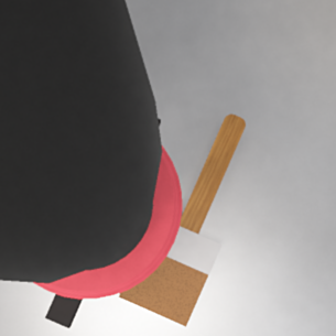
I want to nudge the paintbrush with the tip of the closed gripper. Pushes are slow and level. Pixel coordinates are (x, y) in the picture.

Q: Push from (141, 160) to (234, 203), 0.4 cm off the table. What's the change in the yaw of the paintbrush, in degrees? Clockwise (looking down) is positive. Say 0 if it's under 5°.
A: 28
